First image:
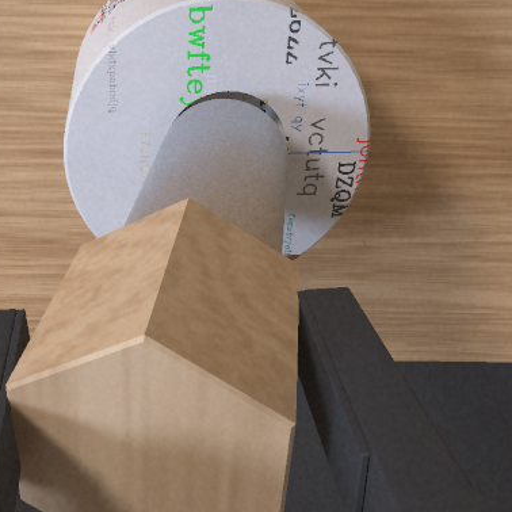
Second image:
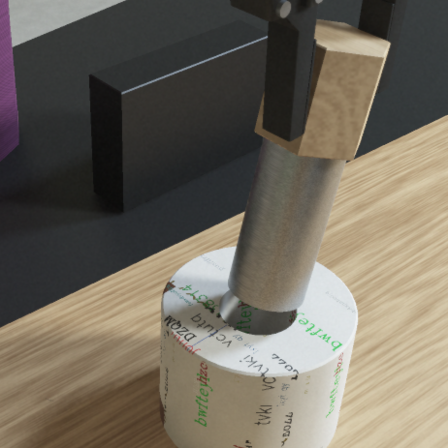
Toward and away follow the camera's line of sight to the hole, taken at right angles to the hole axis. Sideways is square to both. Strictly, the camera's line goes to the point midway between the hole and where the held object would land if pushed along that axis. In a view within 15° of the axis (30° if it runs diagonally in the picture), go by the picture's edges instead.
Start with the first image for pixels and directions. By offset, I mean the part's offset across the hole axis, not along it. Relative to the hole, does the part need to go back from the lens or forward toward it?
Back from the lens, 2.0 mm.

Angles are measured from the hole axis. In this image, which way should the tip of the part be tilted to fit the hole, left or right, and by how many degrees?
Left, 12 degrees

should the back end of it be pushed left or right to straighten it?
right

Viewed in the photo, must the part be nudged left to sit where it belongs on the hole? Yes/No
No

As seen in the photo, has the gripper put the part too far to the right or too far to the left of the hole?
It has put it too far to the left.
